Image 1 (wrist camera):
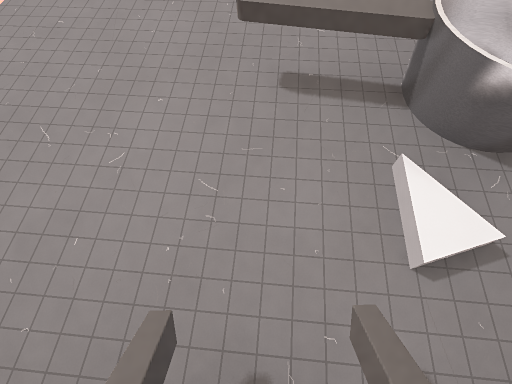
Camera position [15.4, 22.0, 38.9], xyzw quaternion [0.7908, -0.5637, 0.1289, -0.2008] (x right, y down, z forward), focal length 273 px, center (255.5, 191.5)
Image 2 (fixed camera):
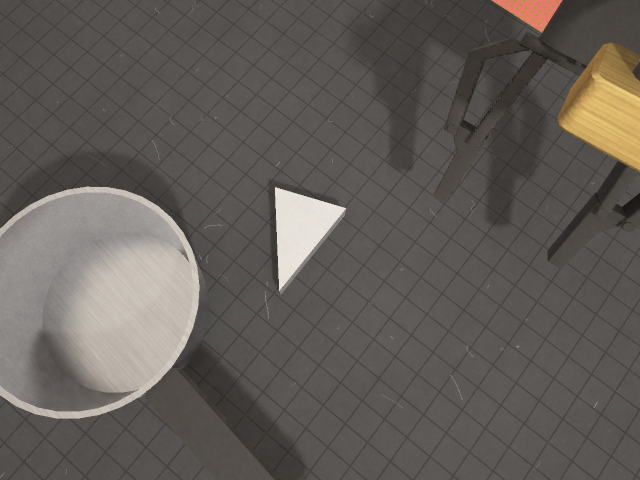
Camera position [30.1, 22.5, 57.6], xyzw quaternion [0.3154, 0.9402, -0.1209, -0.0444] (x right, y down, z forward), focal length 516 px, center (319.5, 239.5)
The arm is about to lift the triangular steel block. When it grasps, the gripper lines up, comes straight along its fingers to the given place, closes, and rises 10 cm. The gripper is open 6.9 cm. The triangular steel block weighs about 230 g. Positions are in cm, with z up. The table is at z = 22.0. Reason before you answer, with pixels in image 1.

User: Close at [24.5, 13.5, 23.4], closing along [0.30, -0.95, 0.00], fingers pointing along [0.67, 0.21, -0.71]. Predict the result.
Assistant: Open fingertips: [388, 223] and [508, 226]
Their height above the table: 1.4 cm
Way in: clear.
The fingers overlap it by 1.1 cm from their tips.
Width at the pads: 4.8 cm
Once gripped, the pads press on it head-on.
Weight: about 230 g
Center of mass: [434, 218]
The pads can hold that.
Answer: It's held firmly, and lifts cleanly.
